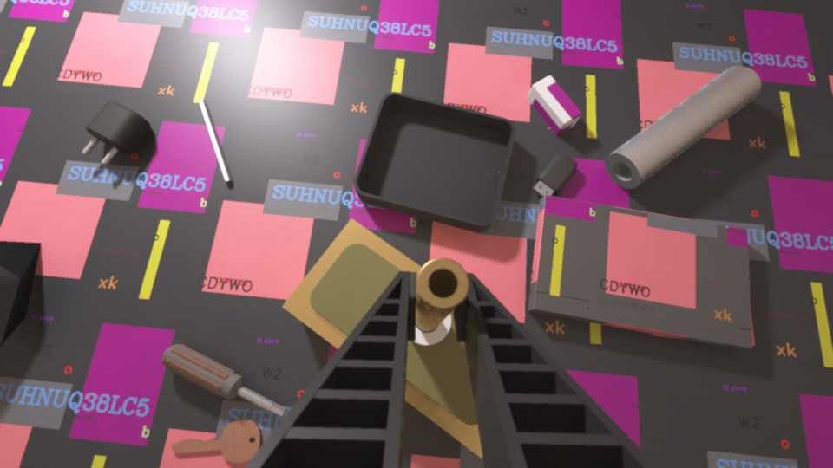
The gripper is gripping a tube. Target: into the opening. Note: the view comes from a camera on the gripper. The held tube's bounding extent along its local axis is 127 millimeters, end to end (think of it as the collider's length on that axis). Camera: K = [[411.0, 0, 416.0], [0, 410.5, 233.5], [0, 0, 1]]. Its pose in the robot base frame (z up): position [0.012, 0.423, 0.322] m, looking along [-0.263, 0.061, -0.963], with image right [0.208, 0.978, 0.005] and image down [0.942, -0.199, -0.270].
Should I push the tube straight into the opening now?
Yes. It's lined up and straight, so slide it straight in.

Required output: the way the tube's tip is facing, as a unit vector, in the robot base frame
[0.00, 0.00, -1.00]

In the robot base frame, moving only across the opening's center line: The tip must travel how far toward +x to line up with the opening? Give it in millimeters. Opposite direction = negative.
0

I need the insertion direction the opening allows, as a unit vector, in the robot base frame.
[0.00, 0.00, -1.00]
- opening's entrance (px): x=427, y=320
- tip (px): x=427, y=319
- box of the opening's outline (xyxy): [414, 307, 439, 332]
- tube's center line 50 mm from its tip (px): x=430, y=310
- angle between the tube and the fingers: 35°
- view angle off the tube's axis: 4°
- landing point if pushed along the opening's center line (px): x=427, y=319
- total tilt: 0°
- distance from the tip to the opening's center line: 0 mm
